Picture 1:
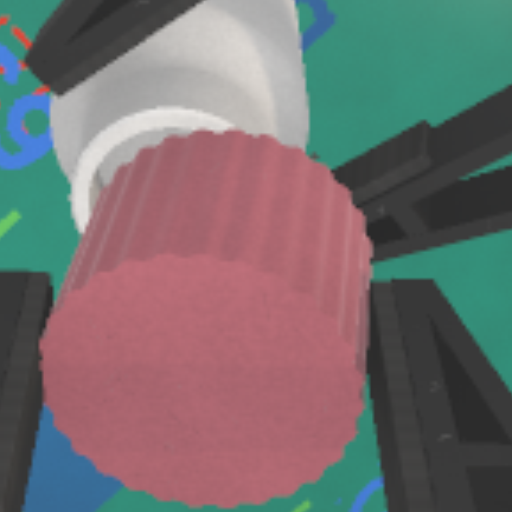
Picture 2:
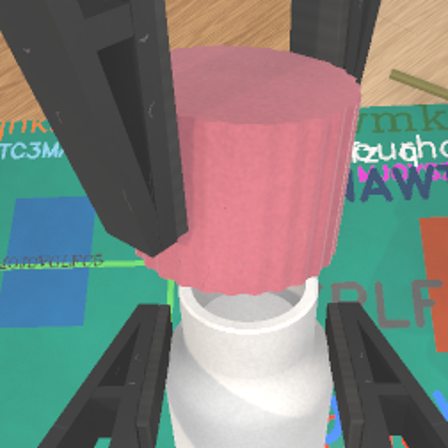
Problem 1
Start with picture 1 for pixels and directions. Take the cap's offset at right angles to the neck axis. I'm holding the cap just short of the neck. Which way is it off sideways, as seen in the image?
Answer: Right.

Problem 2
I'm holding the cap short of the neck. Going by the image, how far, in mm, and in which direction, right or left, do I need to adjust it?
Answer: 7.2 mm, left

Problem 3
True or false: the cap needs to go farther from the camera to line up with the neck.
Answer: True

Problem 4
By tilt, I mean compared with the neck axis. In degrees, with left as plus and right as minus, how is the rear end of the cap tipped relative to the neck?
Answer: +7°

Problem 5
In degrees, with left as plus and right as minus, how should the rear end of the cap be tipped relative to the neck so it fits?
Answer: -7°

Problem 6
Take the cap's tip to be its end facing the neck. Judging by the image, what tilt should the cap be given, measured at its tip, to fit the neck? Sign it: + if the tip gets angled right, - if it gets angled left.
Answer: -7°
